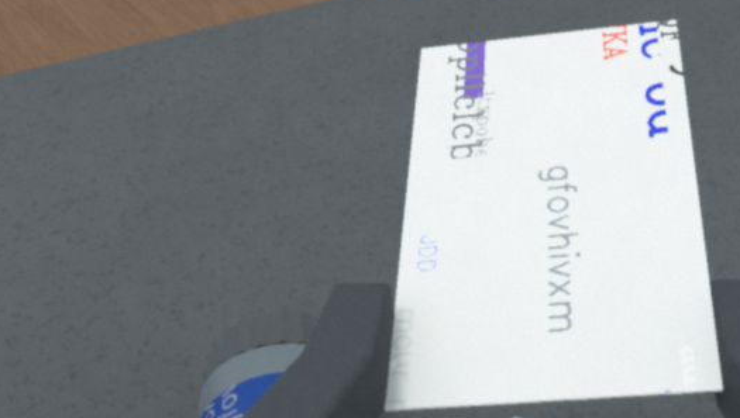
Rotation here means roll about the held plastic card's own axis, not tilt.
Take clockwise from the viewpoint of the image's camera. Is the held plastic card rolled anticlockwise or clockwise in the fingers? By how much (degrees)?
Anticlockwise, 7°
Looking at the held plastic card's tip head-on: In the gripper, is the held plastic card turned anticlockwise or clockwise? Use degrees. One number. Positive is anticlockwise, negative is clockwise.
-7
